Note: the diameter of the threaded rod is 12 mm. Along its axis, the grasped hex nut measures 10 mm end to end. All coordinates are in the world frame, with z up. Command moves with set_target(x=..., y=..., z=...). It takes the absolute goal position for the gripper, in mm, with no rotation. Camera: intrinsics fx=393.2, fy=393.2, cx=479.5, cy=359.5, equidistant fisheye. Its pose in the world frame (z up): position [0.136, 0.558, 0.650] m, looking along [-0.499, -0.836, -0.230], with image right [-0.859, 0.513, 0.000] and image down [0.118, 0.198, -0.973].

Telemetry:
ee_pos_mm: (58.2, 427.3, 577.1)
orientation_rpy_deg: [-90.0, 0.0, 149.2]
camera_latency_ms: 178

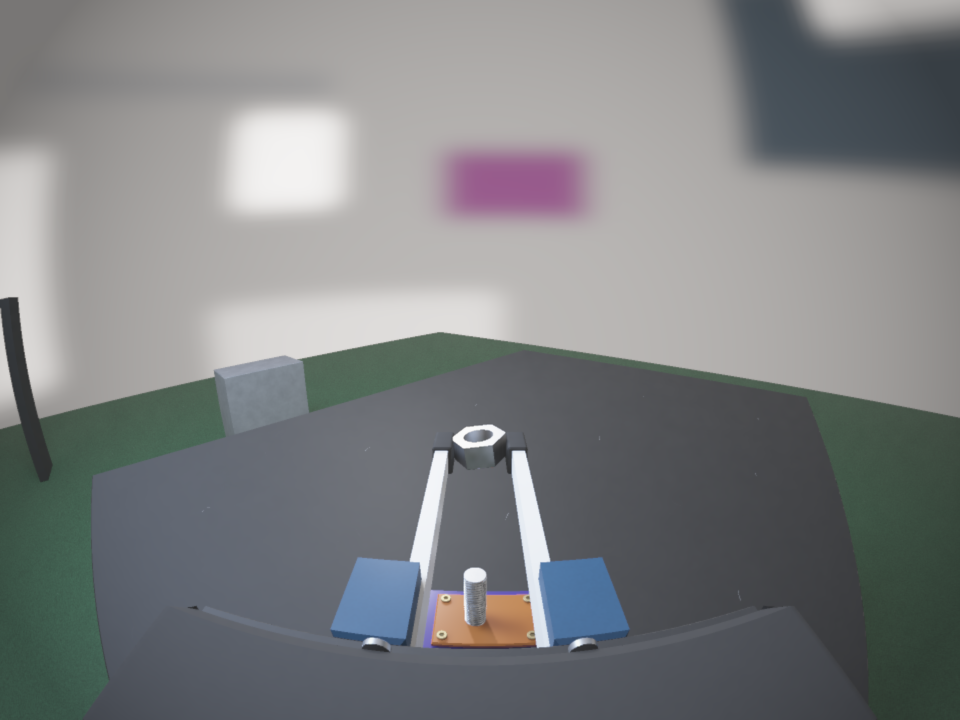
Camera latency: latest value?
178 ms
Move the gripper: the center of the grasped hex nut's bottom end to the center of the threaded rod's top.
set_target(x=59.1, y=422.8, z=505.4)
